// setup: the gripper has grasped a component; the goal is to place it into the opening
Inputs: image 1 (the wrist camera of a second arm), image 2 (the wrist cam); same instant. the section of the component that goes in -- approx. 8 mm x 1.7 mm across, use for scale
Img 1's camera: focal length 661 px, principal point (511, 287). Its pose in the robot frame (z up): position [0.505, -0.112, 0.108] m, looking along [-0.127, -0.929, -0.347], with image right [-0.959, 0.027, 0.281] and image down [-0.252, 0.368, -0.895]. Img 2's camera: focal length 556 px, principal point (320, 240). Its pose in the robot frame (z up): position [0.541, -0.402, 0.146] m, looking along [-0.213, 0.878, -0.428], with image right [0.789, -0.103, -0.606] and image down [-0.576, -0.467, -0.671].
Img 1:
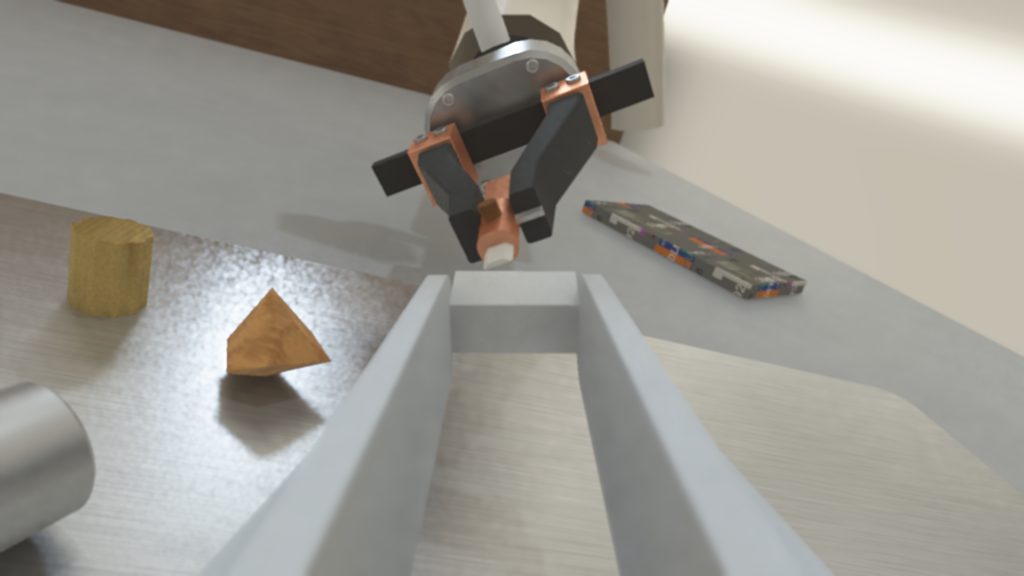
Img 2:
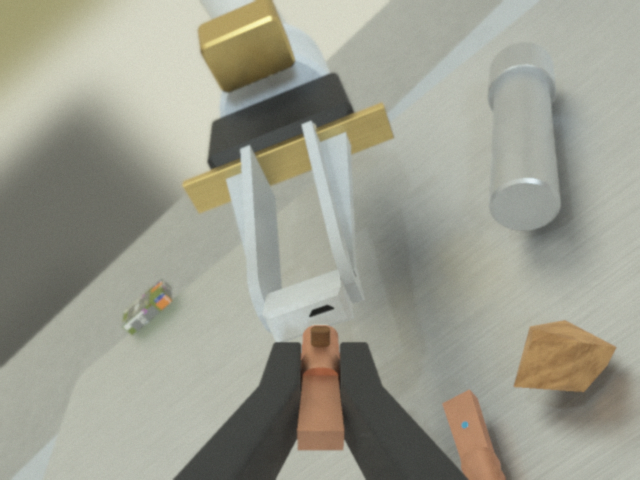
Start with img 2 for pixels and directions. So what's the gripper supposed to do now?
Twist the component 21.0° counterclockwise, as seen from its rear end. Then guide it straight in.
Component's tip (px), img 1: (496, 263)
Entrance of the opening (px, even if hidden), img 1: (494, 285)
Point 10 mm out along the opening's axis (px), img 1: (496, 264)
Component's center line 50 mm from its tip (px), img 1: (503, 185)
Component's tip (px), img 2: (320, 326)
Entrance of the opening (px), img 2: (320, 310)
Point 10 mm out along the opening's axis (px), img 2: (321, 325)
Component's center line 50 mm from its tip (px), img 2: (320, 438)
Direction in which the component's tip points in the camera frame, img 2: [0.00, -0.35, 0.94]
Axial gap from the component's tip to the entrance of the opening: 10.5 mm
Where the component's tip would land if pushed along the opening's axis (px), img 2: (320, 310)
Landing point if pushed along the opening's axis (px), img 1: (494, 285)
